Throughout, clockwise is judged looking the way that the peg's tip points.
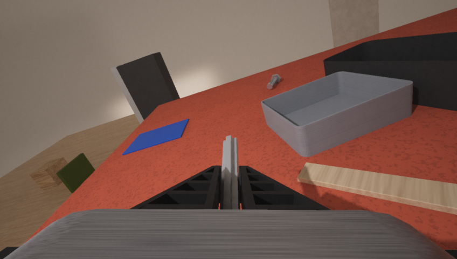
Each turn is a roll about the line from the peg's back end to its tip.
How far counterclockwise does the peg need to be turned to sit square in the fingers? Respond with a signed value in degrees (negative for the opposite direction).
-18

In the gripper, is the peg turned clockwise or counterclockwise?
counterclockwise

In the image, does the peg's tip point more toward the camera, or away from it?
away
